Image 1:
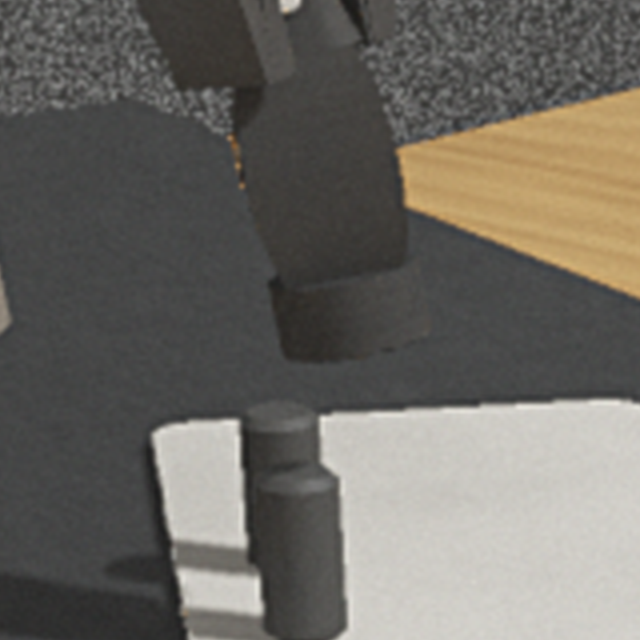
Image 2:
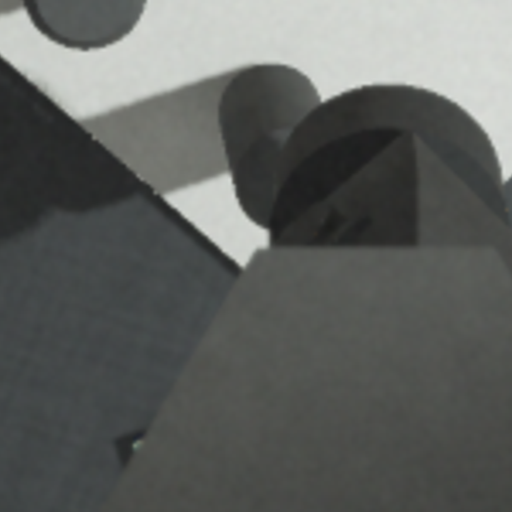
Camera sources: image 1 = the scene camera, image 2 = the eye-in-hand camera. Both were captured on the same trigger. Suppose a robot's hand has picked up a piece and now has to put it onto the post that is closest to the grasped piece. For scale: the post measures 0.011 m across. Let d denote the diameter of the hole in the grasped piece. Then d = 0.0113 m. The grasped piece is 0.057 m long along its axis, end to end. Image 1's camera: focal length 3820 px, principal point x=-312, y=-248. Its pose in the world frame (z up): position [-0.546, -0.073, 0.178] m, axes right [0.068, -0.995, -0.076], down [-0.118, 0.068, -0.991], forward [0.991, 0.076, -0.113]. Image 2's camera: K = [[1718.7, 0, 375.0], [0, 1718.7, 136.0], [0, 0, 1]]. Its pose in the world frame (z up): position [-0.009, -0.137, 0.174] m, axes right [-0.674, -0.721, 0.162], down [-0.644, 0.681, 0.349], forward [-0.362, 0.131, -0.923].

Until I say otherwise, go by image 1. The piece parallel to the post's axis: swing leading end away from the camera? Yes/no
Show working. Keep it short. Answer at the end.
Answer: If it were straight, the piece would be seen about 74° from end-on
It's seen about 78° from end-on
Its tail end leans 78 - 74 = 4° away from the camera, so its leading end points toward the camera
Final answer: Yes

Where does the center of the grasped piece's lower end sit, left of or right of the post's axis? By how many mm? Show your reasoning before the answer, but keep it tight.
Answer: Leading end at x=357, y=342, post at x=296, y=471
Gap along the axis ≈ 16.5 mm
Pushed straight on, it lands at x=364, y=467
Its miss has a component of 68.8 px right
Scale that way ≈ 7.88 px/mm
Offset = 68.8 / 7.88 = 8.7 mm
Final answer: Right, 8.7 mm

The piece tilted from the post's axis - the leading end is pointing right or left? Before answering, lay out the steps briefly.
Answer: Leading end at x=357, y=342
30 mm back along its center line: x=306, y=114
If it were straight, that would be at x=344, y=112
The difference has a component of 37.8 px left
At about 7.95 px/mm, that's 37.8 / 7.95 = 4.8 mm
Its tail end leans asin(4.8 / 30) = 9° that way, so its leading end points right
Final answer: Right
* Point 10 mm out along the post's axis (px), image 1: x=291, y=395
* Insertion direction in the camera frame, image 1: [0.08, 0.99, 0.11]
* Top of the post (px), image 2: x=293, y=186
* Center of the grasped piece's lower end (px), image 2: x=388, y=187
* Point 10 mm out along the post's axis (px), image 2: x=306, y=228
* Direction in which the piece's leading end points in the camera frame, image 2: [0.00, -0.40, 0.92]
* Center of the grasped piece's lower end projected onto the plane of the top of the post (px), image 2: x=358, y=121

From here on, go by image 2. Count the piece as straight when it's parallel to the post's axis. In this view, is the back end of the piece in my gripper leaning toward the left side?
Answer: Yes
